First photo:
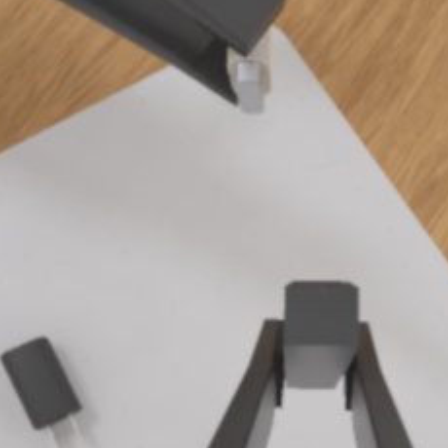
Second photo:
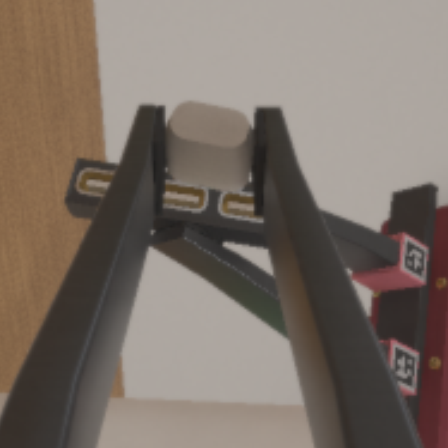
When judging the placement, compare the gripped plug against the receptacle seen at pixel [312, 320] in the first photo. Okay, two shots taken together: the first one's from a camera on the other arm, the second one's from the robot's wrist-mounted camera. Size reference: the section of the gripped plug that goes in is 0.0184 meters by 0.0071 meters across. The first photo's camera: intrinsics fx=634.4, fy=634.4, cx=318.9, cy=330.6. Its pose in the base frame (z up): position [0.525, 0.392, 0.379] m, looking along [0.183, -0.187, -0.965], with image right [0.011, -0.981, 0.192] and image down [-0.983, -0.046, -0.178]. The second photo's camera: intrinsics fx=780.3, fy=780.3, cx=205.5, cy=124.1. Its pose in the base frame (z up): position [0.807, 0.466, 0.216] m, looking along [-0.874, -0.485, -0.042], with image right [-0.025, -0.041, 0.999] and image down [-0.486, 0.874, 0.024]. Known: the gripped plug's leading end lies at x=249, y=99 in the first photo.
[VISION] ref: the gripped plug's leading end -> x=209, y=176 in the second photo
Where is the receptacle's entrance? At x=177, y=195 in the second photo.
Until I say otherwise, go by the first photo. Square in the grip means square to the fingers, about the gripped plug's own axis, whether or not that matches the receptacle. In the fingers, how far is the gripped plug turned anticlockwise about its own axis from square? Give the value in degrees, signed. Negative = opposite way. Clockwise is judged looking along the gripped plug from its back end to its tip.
-12
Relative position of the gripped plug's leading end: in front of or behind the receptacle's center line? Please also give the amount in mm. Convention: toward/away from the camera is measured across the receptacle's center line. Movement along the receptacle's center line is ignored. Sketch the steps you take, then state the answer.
The first photo: tip at x=249, y=99, receptacle at x=312, y=320
The second photo: tip at x=209, y=176, receptacle at x=177, y=195
Let g be the gap along the axis, d the offset away from the first photo's camera, and s the offset to the right in the first photo
s ≈ -19.8 mm
In the first photo it looks 64.5 mm out along the axis: 0.97 g - 0.22 d - 0.01 s = 64.5
In the second photo it looks 9.0 mm across the axis (right is positive): -0.93 d + 0.36 s = 9.0
Solving: g = 62.4 mm, d = -17.3 mm
So: in front, 17.3 mm
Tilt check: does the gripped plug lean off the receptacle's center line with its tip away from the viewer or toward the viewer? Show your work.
Tip at x=249, y=99
10 mm back along its center line: x=250, y=67
If it were straight, that would be at x=250, y=68
The difference has a component of 1.1 px toward the viewer
At about 2.08 px/mm, that's 1.1 / 2.08 = 0.5 mm
Its back end leans asin(0.5 / 10) = 3° that way, so its tip points away from the viewer
So: away
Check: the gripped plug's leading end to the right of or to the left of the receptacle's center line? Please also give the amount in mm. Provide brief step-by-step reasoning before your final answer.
Tip at x=249, y=99, receptacle at x=312, y=320
Gap along the axis ≈ 62.0 mm
Pushed straight in, it lands at x=243, y=305
Its miss has a component of 69.4 px to the left
Scale that way ≈ 3.51 px/mm
Offset = 69.4 / 3.51 = 19.8 mm
So: left, 19.8 mm
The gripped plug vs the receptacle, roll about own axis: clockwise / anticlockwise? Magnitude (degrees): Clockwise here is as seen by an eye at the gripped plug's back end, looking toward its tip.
clockwise, 2°
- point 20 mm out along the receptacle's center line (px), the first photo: x=313, y=257
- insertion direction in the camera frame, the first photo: [-0.01, 0.98, -0.21]
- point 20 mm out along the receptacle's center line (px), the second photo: x=172, y=169
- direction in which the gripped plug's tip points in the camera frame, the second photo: [0.00, 0.48, 0.88]
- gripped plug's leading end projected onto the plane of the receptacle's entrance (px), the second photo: x=217, y=257
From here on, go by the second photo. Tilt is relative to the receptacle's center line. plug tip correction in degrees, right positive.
3
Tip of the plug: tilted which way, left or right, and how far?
3° to the left
